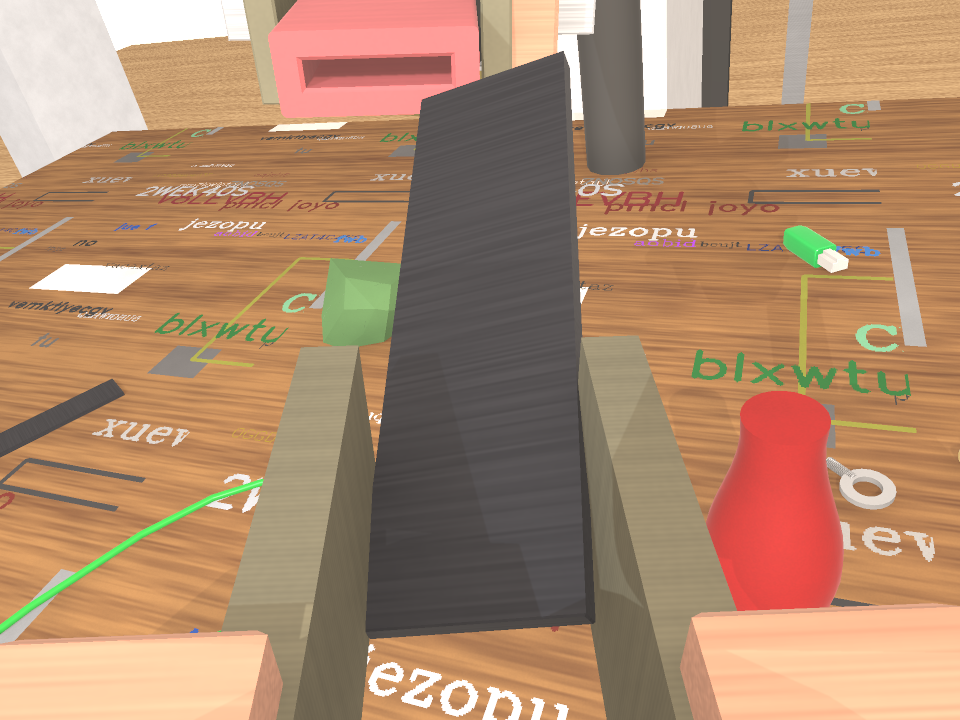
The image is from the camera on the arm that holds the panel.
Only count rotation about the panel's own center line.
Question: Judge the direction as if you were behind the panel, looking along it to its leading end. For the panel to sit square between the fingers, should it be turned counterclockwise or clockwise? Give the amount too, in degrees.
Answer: Clockwise, 22°

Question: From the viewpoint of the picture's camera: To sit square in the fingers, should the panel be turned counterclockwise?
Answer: No

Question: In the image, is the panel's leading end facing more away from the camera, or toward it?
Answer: Away

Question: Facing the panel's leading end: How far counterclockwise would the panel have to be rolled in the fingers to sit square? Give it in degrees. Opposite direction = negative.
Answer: 22
